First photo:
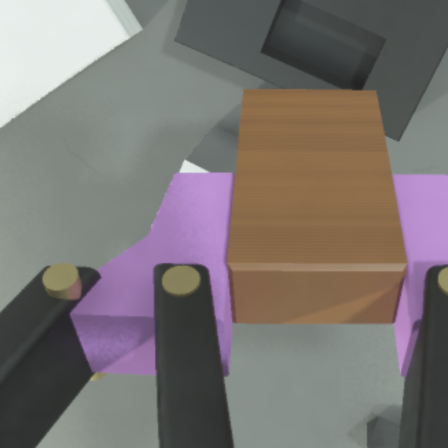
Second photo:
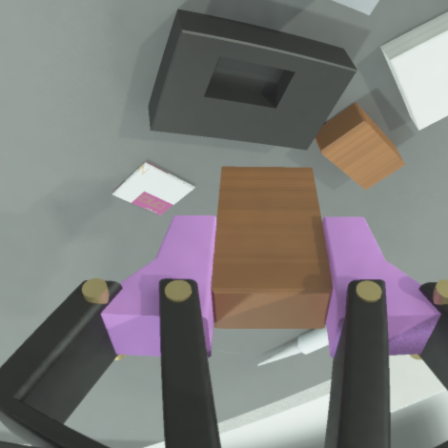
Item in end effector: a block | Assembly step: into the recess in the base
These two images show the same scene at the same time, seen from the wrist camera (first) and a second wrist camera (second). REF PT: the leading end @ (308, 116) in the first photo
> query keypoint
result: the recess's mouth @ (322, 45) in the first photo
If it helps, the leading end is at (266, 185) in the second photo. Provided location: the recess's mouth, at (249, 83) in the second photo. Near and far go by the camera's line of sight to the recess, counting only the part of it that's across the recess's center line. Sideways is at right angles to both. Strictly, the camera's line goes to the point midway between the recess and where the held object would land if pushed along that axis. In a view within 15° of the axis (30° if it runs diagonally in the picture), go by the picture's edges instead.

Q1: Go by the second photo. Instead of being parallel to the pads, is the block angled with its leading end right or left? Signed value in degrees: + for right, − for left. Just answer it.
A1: 0
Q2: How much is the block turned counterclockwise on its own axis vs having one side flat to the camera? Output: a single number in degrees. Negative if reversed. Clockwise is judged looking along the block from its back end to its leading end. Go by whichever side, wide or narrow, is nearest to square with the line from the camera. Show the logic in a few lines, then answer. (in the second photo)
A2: Across its leading end, its midline runs from (225, 184) to (307, 185)
Square to the camera, that would run from (225, 187) to (307, 183)
So it's rolled about 4° clockwise
So: -4
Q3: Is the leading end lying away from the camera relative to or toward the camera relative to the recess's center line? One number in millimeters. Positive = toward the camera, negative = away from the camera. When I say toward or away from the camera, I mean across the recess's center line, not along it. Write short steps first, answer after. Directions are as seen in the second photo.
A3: The second photo: leading end at (266, 185), recess at (249, 83)
The first photo: leading end at (308, 116), recess at (322, 45)
Let g be the gap along the axis, d the offset away from the second photo's camera, and s the offset to the right in the second photo
s ≈ -4.5 mm
In the second photo it looks 26.0 mm out along the axis: 0.63 g + 0.77 d + 0.02 s = 26.0
In the first photo it looks 11.8 mm out along the axis: 0.3 g - 0.68 d + 0.67 s = 11.8
Solving: g = 44.2 mm, d = -2.3 mm
So: 2.3
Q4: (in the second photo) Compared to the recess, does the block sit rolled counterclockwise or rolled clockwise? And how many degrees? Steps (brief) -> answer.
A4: Across its leading end, its midline runs from (225, 184) to (307, 185)
Matched to the recess, that would run from (227, 173) to (303, 196)
So it's rolled about 20° counterclockwise
So: 20° counterclockwise
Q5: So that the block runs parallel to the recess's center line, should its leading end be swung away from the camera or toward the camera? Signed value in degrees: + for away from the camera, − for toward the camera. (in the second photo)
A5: -17
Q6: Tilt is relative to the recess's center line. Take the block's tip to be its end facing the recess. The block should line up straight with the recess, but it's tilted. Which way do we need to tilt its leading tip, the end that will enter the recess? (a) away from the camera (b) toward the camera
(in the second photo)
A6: b
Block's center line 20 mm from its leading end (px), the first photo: (312, 191)
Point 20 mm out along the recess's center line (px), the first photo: (306, 68)
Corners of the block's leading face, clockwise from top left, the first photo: (247, 90), (371, 91), (366, 142), (249, 141)
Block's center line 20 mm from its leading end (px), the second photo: (268, 237)
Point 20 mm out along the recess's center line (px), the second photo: (263, 124)
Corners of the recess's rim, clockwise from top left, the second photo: (219, 56), (295, 72), (276, 108), (203, 96)
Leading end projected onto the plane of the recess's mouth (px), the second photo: (234, 82)
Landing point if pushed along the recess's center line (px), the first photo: (342, 52)
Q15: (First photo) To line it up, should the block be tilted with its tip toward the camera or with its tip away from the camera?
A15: Tilt it 7° with its tip away from the camera.
